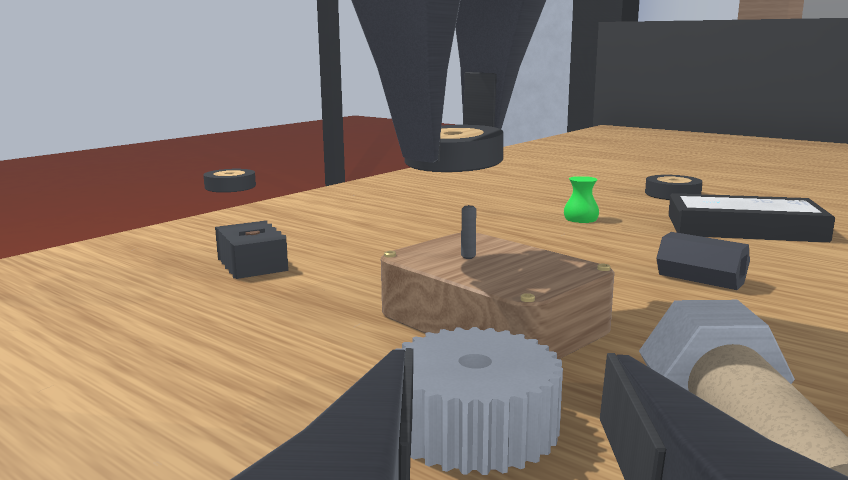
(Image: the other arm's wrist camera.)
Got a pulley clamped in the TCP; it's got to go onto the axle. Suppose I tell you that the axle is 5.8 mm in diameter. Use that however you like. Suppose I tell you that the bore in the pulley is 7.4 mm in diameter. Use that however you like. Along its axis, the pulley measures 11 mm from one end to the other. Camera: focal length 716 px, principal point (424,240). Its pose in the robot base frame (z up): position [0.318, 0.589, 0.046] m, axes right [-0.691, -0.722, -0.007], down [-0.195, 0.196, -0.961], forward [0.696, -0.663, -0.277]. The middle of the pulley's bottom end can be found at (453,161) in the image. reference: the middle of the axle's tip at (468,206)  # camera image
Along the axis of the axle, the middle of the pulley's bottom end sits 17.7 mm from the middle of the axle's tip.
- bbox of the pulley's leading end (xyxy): [405, 151, 503, 172]
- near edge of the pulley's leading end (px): (453,172)
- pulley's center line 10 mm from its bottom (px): (453,135)
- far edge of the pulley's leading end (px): (454,151)
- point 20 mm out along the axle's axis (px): (469,154)
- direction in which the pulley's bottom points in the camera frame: [0.04, 0.95, 0.32]
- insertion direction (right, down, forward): [0.01, 0.96, 0.28]
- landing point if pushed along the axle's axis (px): (453,207)
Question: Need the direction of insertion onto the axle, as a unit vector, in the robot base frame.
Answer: [0.00, 0.00, -1.00]
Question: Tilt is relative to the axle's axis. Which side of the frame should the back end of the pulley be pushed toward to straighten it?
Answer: Right
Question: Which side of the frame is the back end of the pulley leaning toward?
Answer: Left
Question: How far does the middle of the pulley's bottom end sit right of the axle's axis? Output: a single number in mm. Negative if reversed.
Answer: -6
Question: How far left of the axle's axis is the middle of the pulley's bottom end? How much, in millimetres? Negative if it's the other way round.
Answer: 6
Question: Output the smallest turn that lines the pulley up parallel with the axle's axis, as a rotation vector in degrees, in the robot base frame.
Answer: [3, 0, 0]
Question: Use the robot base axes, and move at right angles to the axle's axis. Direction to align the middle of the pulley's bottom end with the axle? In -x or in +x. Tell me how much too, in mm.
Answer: 3 mm -x
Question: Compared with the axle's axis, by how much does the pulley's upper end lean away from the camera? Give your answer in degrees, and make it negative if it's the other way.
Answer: -2
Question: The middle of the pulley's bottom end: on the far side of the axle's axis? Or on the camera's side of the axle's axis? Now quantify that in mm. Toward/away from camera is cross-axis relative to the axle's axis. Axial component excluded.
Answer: 2 mm to the camera's side
